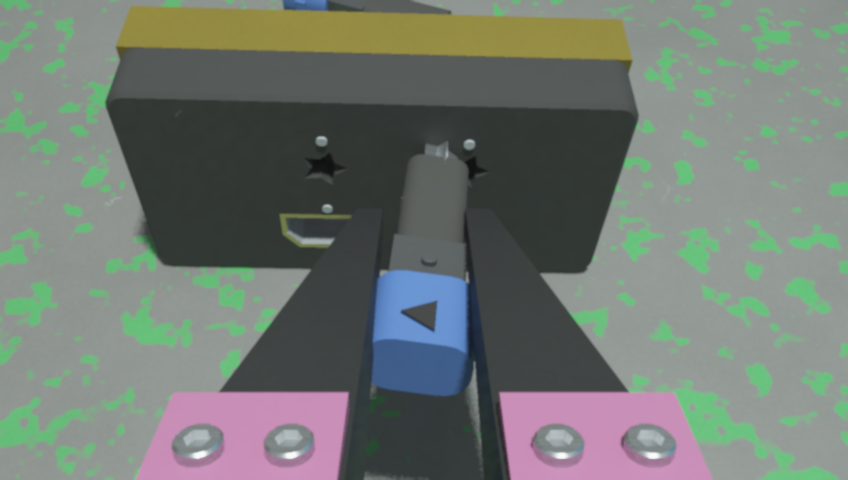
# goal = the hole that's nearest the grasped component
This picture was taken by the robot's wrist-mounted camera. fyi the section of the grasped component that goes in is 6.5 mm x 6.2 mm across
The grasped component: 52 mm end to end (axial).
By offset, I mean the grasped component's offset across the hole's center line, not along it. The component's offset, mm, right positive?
-4.9 mm
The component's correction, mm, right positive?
4.9 mm
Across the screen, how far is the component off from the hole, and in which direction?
4.9 mm to the left
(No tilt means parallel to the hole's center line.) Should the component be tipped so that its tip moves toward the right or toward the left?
Its tip should move toward the left.
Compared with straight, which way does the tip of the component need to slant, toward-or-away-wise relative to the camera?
Toward the camera
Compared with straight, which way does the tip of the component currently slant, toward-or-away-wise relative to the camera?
Away from the camera
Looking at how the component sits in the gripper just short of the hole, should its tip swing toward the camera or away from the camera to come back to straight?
Its tip should swing 11° toward the camera.
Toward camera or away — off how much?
5.8 mm toward the camera.
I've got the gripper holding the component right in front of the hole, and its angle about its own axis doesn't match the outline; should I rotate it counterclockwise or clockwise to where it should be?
Rotate it 4° counterclockwise.
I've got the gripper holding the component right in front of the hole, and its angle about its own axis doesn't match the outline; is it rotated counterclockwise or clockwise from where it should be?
It's rotated 4° clockwise from where it should be.
